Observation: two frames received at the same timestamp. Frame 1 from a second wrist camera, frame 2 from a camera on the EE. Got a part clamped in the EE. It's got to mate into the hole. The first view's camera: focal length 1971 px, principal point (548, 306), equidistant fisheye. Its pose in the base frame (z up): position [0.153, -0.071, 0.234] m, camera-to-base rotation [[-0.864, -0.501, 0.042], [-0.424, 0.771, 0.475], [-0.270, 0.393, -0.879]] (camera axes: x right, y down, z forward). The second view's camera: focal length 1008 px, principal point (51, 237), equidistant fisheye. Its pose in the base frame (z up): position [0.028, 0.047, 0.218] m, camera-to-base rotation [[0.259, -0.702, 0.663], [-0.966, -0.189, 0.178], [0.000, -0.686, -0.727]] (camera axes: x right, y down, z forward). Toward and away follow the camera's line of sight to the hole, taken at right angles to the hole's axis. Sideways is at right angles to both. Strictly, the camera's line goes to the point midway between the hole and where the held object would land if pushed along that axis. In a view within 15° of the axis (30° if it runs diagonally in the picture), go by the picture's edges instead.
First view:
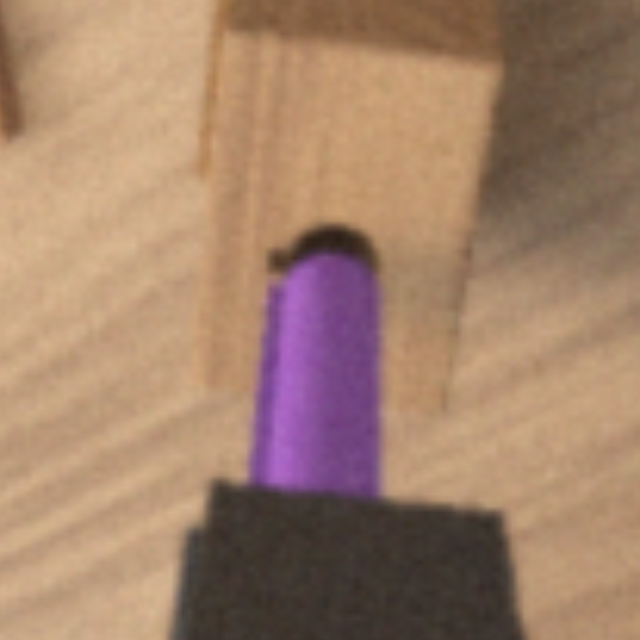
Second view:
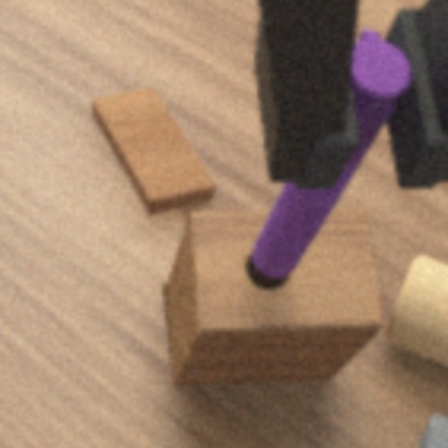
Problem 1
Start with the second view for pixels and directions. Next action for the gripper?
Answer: It's lined up and straight, so push it straight in.
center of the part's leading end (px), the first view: (332, 298)
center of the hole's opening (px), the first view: (333, 269)
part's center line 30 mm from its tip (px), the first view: (326, 445)
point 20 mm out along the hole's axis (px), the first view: (329, 358)
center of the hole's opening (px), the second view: (268, 267)
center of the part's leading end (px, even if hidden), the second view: (275, 256)
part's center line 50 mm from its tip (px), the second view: (334, 150)
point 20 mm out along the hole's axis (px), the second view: (288, 232)
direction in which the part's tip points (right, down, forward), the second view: [-0.01, 0.39, 0.92]
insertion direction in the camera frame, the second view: [-0.01, 0.39, 0.92]
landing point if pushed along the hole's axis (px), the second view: (268, 267)
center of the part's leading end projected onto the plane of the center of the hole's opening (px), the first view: (333, 269)
